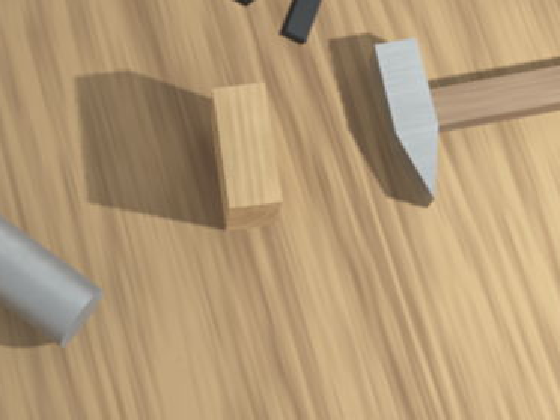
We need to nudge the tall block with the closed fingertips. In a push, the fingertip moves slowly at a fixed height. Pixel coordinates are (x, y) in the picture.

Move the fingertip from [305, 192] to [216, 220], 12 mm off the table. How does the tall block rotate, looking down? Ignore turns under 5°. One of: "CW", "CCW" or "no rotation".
CW
